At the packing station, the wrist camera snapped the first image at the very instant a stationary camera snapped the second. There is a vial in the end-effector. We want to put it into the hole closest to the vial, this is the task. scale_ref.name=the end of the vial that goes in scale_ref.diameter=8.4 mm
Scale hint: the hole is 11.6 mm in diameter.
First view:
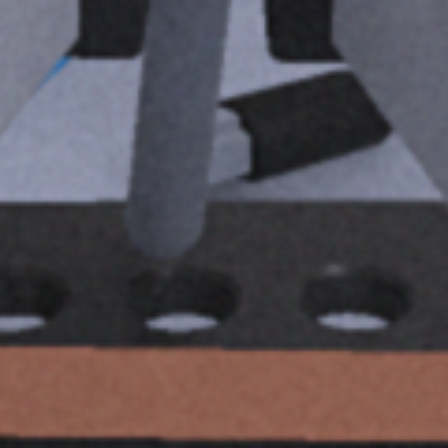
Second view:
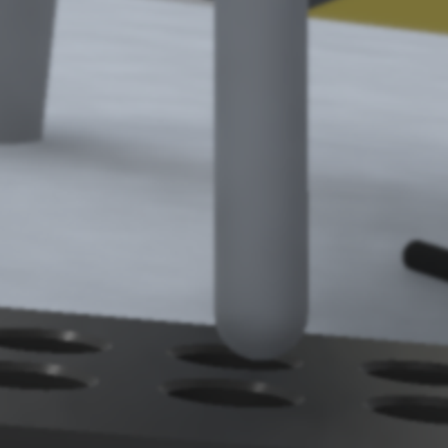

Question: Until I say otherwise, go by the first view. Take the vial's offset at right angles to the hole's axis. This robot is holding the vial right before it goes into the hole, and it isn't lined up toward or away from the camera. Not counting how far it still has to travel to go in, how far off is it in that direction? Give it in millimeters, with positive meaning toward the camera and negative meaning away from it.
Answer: -2.8 mm
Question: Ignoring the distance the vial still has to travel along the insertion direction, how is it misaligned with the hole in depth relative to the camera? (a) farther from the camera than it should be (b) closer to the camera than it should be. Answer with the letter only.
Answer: a
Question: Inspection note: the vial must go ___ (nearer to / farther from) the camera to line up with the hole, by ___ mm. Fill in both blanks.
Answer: Nearer to, 2.8 mm
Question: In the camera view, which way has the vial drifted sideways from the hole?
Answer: To the left
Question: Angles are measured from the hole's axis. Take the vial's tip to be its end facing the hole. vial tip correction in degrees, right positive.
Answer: 5.7
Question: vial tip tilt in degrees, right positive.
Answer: -5.7
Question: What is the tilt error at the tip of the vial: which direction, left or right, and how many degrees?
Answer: Left, 5.7°
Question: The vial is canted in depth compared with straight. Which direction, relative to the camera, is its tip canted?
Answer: Away from the camera
